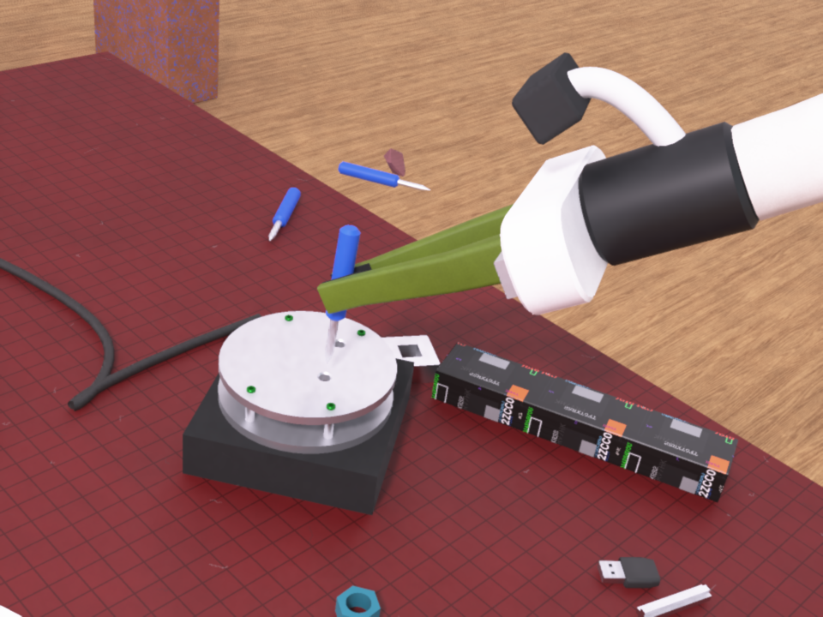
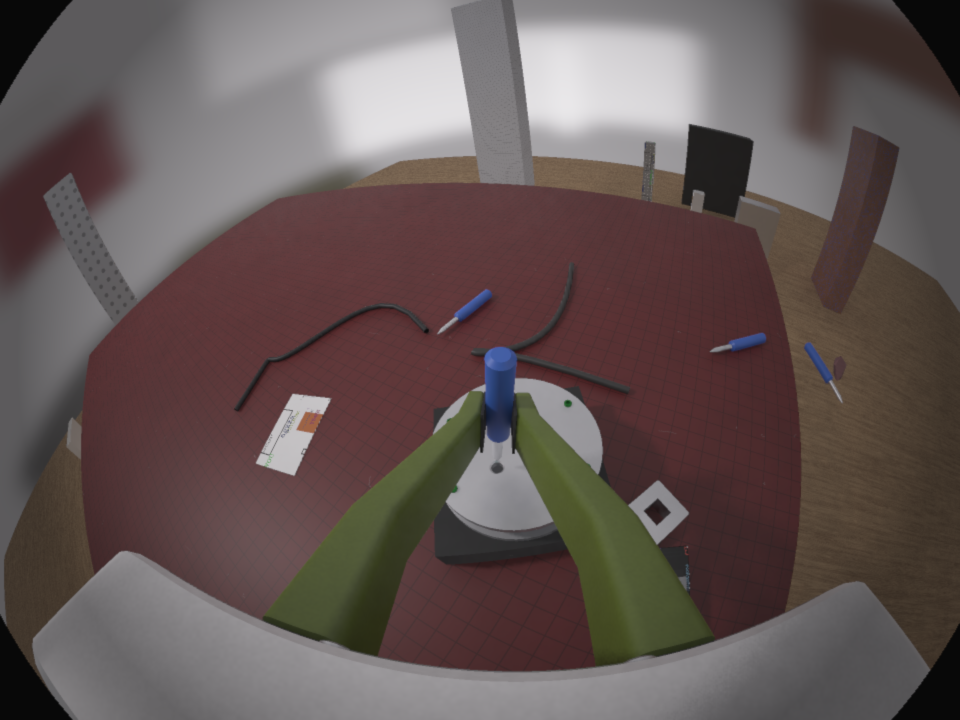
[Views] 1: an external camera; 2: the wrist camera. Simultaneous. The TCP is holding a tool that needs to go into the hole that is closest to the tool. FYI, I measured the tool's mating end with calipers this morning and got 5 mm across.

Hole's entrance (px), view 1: [324, 376]
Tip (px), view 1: [327, 363]
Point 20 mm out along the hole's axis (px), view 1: [327, 347]
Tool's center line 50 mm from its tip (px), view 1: [340, 284]
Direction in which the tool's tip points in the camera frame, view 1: [-0.18, 0.87, 0.45]
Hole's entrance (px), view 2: [497, 467]
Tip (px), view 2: [497, 460]
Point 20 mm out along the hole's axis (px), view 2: [493, 450]
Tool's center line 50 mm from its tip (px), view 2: [499, 409]
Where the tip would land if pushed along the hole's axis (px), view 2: [498, 467]
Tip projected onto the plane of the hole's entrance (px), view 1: [326, 375]
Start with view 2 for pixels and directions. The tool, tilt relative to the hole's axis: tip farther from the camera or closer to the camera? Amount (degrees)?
Farther, 3 degrees
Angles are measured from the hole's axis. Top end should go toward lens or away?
away
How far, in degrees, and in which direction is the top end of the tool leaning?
6° to the right
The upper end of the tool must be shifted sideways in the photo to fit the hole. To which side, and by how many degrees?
Left, 6°
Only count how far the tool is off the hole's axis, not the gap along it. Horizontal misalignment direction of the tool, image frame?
right
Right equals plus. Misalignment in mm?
1 mm
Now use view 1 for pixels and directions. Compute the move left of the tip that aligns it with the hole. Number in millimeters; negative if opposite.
1
